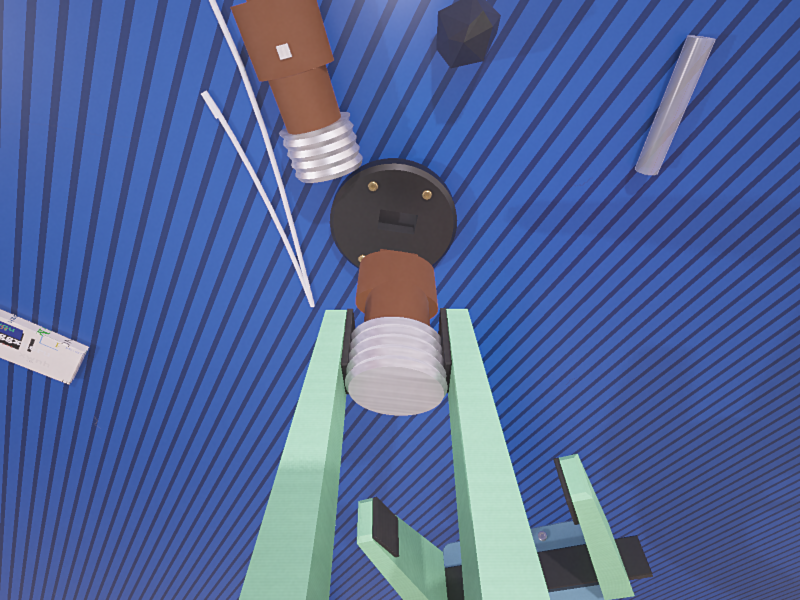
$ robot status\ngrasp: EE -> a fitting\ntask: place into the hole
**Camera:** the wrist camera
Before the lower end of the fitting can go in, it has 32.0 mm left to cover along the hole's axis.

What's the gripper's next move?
It's lined up and straight, so guide it straight in.
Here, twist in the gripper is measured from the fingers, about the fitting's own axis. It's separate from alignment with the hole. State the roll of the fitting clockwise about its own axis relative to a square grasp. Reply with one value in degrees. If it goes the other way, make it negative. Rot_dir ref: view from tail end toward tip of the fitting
10
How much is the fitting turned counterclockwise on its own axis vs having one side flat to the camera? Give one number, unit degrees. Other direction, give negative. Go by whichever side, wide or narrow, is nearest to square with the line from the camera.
-9
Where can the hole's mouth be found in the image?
(397, 222)
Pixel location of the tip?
(397, 259)
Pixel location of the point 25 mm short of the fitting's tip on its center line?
(397, 294)
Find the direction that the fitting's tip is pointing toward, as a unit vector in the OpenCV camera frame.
[0.00, -0.60, 0.80]
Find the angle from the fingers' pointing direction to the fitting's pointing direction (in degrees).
7
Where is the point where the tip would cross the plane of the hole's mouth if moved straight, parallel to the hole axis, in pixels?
(397, 223)
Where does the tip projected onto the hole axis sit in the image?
(397, 258)
